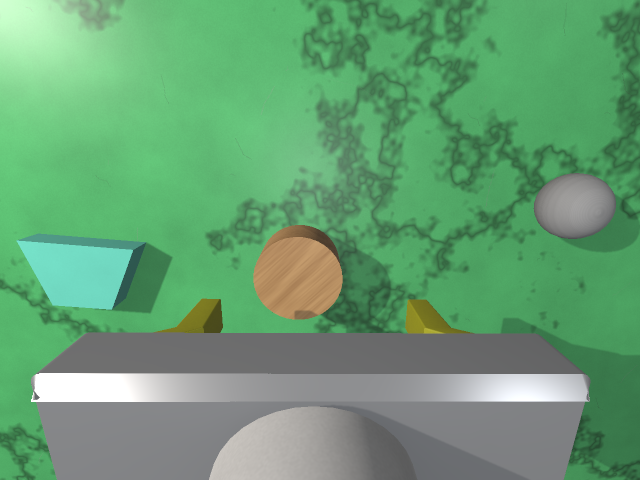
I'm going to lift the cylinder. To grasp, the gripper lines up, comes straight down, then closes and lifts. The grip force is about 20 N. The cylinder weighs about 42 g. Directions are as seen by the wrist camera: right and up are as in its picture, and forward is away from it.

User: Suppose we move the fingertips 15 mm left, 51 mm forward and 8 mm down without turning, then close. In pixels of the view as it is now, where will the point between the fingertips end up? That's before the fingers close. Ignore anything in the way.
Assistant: (293, 308)

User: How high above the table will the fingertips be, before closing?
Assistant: 21 mm

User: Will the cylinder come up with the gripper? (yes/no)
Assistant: no

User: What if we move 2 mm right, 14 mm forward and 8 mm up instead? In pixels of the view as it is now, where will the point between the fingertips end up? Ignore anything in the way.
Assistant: (318, 293)

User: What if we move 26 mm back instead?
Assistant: (313, 327)

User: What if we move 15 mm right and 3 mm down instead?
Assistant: (344, 319)

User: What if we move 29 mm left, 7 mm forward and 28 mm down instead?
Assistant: (259, 365)
